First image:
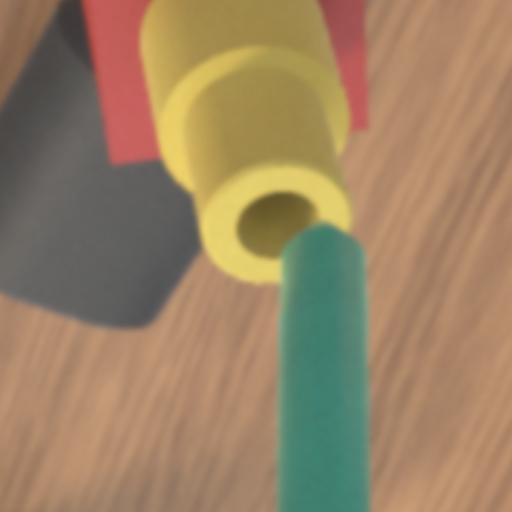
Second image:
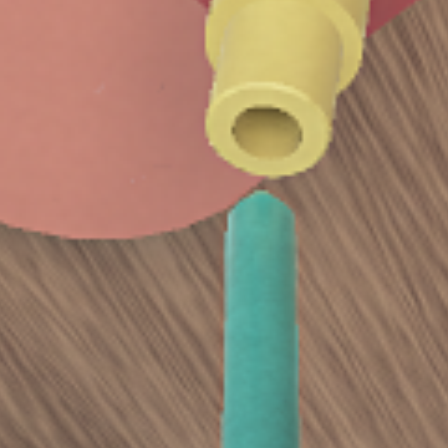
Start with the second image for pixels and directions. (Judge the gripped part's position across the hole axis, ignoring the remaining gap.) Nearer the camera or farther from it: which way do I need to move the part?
Nearer the camera.
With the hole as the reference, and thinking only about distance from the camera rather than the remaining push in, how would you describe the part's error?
Further from the camera than the target
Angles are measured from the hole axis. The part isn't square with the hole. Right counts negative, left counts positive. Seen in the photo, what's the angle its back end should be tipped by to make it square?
6.3°
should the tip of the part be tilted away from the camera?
no
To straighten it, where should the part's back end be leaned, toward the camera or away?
It should be leaned away from the camera.
